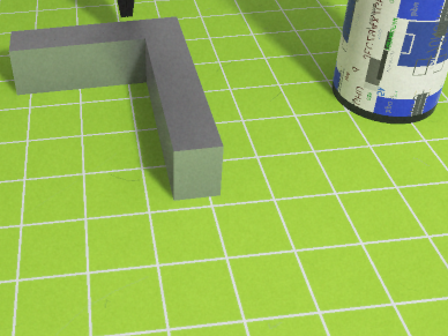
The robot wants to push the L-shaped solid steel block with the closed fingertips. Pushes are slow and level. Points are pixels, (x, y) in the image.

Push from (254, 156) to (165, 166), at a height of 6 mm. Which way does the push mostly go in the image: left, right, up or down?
left

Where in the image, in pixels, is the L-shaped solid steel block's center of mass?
(134, 80)

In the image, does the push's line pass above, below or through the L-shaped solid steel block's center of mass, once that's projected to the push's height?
Below it

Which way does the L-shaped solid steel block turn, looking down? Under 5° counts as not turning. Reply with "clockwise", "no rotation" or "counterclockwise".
clockwise
